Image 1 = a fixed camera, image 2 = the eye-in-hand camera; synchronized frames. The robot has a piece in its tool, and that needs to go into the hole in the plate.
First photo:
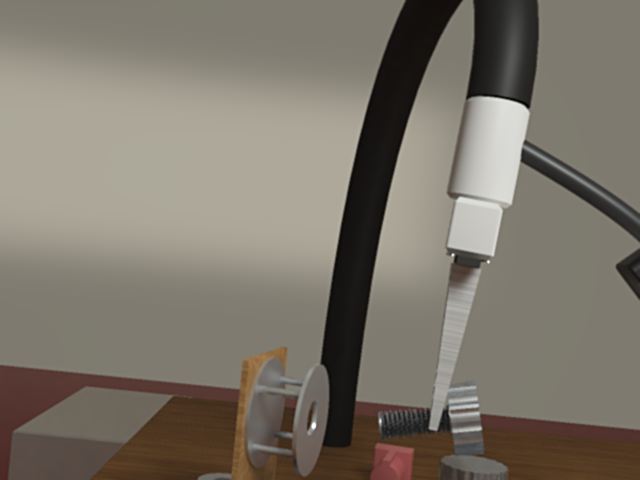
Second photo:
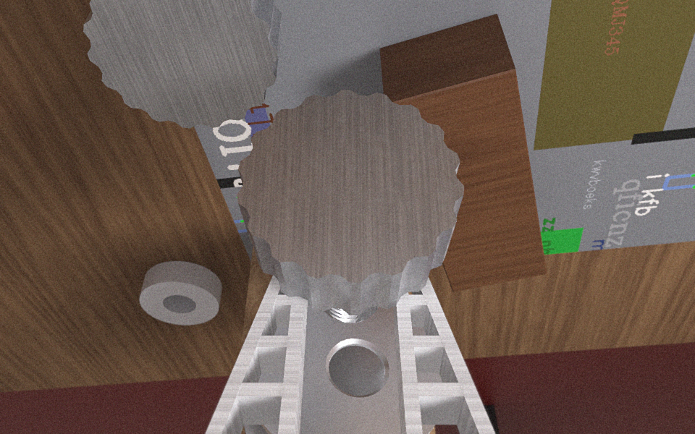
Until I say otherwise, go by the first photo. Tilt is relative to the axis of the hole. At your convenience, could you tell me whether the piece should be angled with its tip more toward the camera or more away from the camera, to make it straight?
Away
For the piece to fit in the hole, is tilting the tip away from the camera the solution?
Yes
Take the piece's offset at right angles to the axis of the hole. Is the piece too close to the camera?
No.
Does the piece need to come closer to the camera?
Yes.
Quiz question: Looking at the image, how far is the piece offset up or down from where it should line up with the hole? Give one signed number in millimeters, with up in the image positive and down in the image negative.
+1.7 mm
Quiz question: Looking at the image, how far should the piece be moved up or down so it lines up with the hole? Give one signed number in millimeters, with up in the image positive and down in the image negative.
-1.7 mm
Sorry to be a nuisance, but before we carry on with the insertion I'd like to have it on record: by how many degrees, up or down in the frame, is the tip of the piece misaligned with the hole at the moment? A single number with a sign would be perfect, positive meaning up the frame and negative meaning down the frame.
-14°
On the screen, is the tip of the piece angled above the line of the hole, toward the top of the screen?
No
